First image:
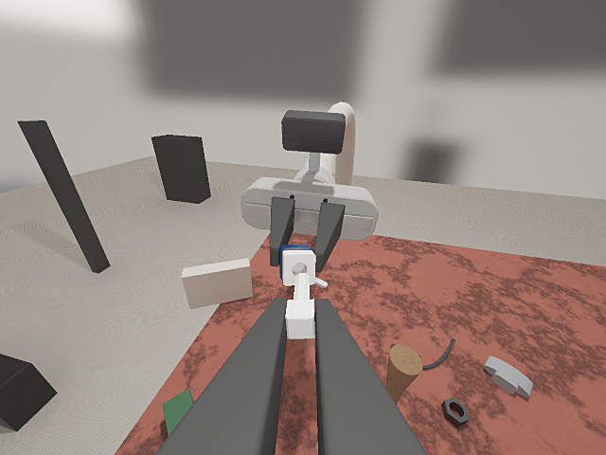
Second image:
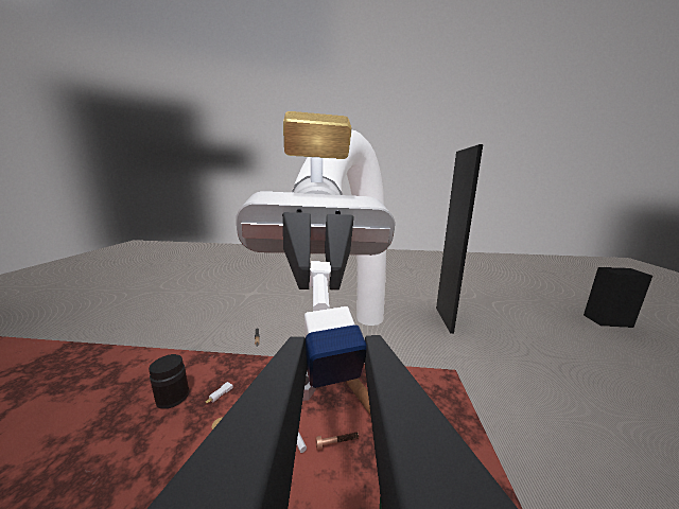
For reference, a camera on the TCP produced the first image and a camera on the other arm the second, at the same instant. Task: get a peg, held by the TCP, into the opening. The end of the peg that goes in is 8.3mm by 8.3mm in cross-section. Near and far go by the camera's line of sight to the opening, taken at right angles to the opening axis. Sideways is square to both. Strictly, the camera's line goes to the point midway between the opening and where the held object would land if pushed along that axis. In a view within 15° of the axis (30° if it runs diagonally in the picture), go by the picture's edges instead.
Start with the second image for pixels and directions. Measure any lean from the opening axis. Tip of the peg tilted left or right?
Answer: Left

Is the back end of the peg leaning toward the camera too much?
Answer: No

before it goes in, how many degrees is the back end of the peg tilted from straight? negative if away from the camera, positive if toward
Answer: -10.9°

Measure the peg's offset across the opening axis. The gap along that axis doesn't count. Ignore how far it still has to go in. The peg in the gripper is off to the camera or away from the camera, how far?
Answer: Away from the camera, 1.7 mm.

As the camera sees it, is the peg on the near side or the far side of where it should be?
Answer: the far side

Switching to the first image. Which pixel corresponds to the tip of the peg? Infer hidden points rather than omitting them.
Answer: (302, 278)

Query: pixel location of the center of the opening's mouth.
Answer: (299, 270)

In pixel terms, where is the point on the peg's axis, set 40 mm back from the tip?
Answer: (300, 324)

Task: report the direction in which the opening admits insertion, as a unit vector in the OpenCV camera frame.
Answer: [-0.16, -0.16, 0.97]

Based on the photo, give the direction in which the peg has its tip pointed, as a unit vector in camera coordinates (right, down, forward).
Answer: [0.02, -0.31, 0.95]

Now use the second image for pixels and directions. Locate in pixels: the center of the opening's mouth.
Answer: (326, 324)

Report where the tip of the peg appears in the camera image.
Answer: (321, 309)

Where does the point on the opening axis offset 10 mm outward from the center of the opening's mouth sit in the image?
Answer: (322, 309)

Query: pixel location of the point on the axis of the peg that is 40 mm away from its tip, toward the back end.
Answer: (319, 271)

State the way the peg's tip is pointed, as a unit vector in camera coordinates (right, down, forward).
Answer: [0.09, 0.45, -0.89]

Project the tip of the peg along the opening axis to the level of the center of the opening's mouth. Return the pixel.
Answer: (325, 326)

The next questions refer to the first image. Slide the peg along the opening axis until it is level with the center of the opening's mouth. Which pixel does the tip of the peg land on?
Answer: (299, 272)
